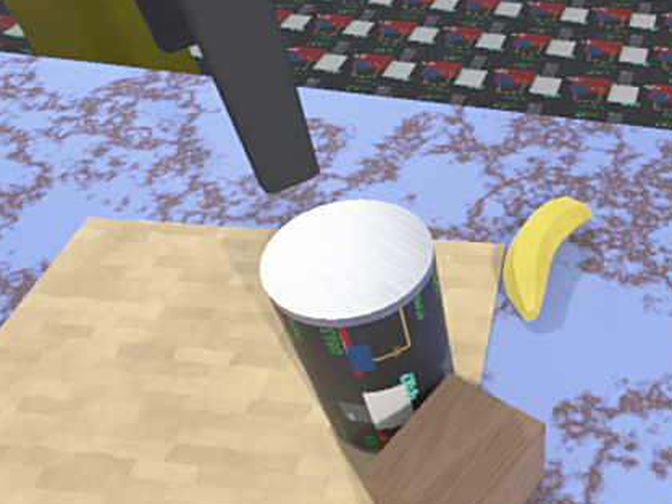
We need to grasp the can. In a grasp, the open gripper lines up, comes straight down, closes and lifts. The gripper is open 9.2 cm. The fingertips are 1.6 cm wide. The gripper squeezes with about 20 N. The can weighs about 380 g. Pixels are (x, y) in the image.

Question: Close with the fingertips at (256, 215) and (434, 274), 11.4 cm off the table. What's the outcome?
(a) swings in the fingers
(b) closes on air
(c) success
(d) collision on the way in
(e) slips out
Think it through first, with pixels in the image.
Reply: Way in: clear.
Between the pads: nothing. They close 0.4 cm short of it.
Answer: b
